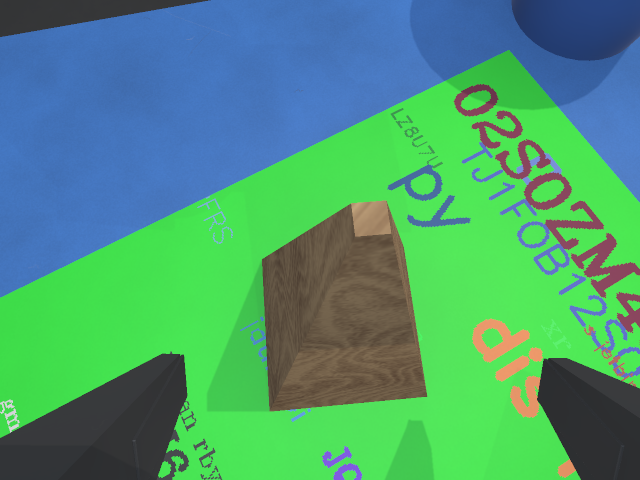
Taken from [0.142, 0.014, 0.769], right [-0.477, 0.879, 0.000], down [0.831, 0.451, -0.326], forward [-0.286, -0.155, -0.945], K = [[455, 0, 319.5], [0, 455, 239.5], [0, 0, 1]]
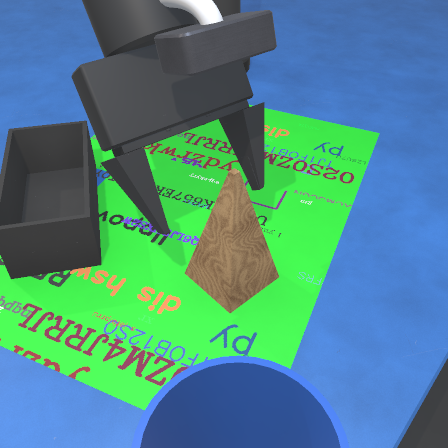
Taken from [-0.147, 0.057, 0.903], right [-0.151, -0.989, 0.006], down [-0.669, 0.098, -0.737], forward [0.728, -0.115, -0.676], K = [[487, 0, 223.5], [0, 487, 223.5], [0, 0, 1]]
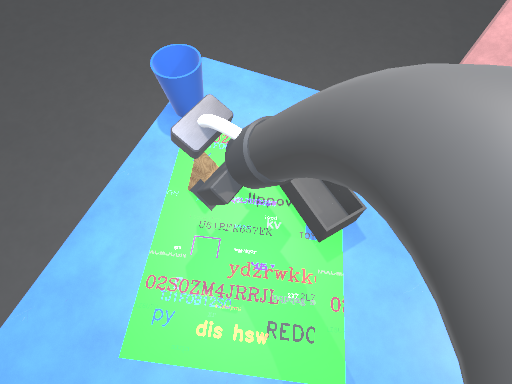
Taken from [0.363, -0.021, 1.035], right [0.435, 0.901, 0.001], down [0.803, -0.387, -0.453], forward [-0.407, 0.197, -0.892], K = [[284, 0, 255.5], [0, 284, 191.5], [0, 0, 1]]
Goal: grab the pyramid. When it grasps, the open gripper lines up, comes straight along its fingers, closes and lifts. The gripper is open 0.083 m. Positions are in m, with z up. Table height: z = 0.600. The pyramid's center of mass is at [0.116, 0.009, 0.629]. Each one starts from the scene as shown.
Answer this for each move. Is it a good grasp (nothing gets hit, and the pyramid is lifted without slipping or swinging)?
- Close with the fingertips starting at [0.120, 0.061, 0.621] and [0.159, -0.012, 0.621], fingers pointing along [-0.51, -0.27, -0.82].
No
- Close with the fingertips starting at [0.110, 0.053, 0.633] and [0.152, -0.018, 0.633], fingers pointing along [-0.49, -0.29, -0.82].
Yes
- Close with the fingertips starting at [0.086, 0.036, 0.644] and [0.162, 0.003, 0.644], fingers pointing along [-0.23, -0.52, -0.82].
No
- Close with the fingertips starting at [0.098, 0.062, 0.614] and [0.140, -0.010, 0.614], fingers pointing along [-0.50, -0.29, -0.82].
Yes
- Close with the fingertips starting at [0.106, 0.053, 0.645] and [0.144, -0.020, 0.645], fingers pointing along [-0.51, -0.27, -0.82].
Yes
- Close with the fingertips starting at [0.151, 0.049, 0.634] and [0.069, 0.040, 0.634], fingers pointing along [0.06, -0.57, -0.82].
No
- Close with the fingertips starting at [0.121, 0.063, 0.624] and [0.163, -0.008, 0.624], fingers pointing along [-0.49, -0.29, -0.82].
No
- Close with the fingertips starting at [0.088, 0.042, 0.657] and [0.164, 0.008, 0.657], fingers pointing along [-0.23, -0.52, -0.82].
No
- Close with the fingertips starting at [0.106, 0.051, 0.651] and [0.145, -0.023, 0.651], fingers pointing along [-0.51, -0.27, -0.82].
Yes
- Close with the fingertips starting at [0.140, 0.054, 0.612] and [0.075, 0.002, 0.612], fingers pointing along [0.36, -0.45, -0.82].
Yes
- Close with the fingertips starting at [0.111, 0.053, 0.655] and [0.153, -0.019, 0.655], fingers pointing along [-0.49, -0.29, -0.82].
No
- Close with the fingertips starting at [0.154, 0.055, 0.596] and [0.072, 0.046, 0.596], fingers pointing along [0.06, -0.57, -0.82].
No
